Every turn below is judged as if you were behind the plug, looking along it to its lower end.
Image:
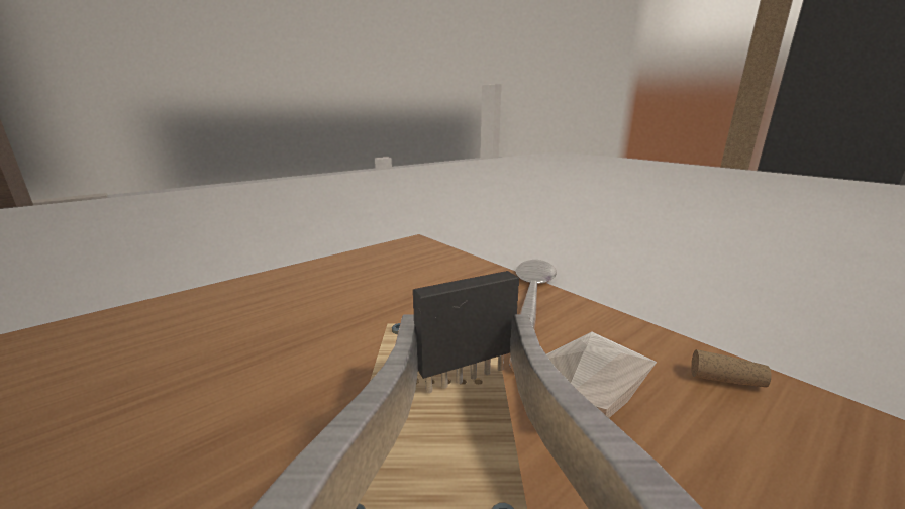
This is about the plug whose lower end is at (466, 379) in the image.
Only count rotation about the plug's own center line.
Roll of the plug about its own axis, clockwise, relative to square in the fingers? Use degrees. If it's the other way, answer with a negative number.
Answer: -26

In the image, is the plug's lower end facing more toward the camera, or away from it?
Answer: Away

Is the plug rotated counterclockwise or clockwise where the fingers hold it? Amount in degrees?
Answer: Counterclockwise, 26°
